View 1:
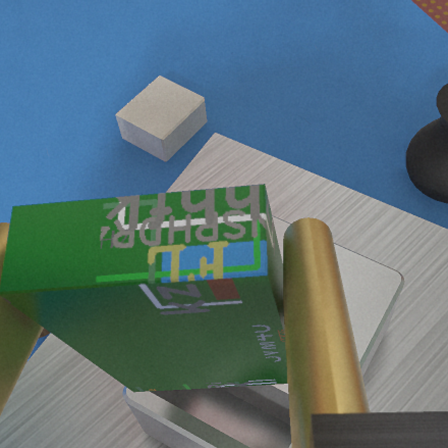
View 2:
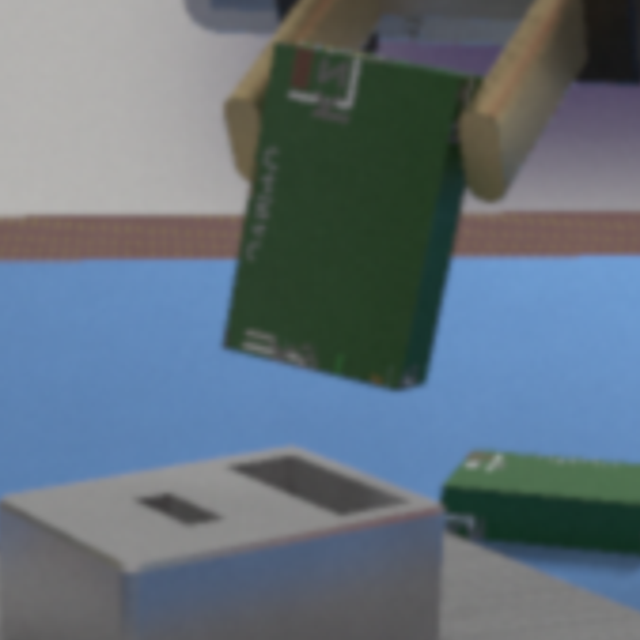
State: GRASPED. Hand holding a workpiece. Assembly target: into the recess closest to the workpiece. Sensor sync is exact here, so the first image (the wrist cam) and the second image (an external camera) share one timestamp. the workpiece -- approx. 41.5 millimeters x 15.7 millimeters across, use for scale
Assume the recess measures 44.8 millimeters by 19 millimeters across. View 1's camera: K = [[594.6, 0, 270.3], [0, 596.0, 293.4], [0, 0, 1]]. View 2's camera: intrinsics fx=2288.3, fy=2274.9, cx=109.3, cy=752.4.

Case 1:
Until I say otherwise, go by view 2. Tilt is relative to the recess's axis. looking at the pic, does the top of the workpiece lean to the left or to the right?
right
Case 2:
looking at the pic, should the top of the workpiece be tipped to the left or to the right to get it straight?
left
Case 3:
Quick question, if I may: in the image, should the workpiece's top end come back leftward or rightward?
It should come back 9° leftward.
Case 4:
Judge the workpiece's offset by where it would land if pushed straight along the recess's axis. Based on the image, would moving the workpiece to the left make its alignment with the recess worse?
No
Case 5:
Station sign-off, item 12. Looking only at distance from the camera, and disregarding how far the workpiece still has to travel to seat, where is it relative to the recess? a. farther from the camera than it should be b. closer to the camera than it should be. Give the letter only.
b
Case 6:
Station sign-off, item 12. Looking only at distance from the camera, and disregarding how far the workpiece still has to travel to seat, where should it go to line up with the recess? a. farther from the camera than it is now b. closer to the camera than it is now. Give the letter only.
a
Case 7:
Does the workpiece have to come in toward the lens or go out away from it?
out
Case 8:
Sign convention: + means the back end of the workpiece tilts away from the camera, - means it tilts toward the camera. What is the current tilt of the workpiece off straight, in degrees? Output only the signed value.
+4
